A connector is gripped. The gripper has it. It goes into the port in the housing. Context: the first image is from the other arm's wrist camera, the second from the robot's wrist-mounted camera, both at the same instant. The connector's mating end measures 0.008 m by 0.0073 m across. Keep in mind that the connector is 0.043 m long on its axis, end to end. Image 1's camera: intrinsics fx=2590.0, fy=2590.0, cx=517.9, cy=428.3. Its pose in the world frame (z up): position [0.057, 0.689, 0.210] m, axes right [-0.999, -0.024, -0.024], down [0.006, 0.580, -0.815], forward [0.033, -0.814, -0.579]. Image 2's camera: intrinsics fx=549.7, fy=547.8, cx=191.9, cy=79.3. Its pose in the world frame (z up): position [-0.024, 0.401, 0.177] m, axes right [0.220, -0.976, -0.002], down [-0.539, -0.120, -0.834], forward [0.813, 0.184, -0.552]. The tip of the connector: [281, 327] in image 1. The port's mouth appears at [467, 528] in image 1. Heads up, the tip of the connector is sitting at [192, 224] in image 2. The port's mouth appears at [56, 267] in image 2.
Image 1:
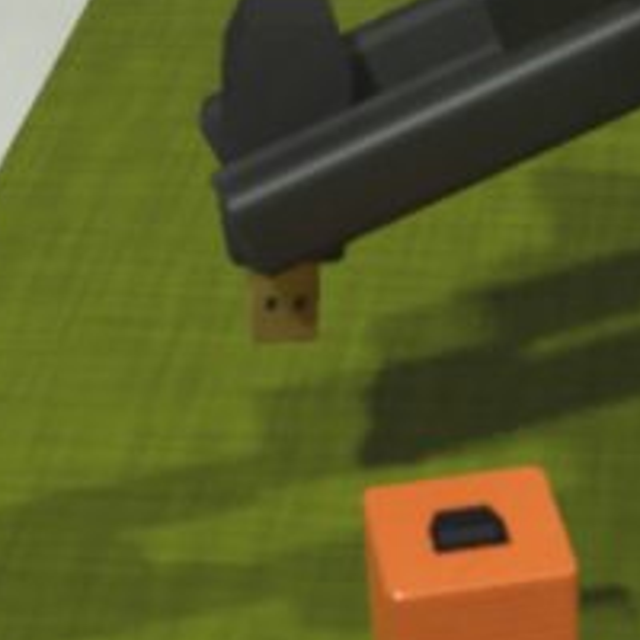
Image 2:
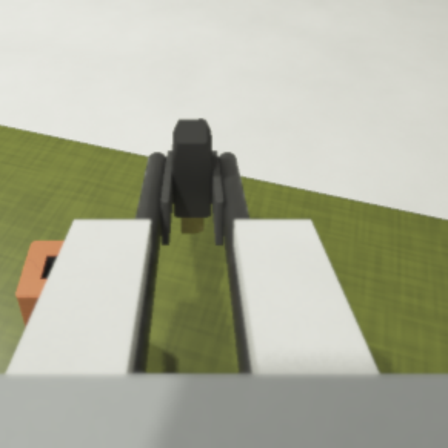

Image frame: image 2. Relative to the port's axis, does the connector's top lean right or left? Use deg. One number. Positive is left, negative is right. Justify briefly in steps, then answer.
Leading end at [192, 224]
30 mm back along its center line: [192, 161]
If it were straight, that would be at [192, 154]
The difference has a component of 2.0 px left
At about 3.37 px/mm, that's 2.0 / 3.37 = 0.6 mm
Its top leans asin(0.6 / 30) = 1° that way, so its leading end points right
Answer: 1
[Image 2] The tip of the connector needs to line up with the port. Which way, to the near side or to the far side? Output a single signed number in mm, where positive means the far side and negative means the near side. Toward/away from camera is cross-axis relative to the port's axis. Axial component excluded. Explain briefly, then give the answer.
Image 2: leading end at [192, 224], port at [56, 267]
Image 1: leading end at [281, 327], port at [467, 528]
Let g be the gap along the axis, d the offset away from image 2's camera, and s the offset to the right in image 2
s ≈ 43.7 mm
In image 2 it looks 0.6 mm out along the axis: 0.64 g + 0.76 d - 0.15 s = 0.6
In image 1 it looks 25.3 mm out along the axis: 0.79 g - 0.2 d + 0.58 s = 25.3
Solving: g = 1.9 mm, d = 7.8 mm
Answer: -7.8
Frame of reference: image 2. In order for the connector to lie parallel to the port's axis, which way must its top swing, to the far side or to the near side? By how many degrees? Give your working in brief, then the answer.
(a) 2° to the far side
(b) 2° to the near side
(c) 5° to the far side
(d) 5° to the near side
Leading end at [192, 224]
30 mm back along its center line: [192, 161]
If it were straight, that would be at [192, 154]
The difference has a component of 6.5 px to the near side
At about 2.32 px/mm, that's 6.5 / 2.32 = 2.8 mm
Its top leans asin(2.8 / 30) = 5° that way, so its leading end points to the far side
Answer: c
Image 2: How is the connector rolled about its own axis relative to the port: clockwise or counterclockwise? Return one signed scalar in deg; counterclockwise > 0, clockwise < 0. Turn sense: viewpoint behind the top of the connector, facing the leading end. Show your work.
Across its leading end, its midline runs from [181, 224] to [203, 224]
Matched to the port, that would run from [181, 224] to [203, 224]
So it's rolled about 0°
Answer: 0
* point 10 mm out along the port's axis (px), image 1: [463, 454]
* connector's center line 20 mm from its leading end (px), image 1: [284, 182]
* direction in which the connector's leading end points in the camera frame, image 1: [-0.07, 0.82, 0.56]
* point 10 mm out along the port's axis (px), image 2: [51, 245]
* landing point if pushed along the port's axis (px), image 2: [192, 228]
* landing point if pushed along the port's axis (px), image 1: [282, 341]
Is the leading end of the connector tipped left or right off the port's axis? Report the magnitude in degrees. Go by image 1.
5° left
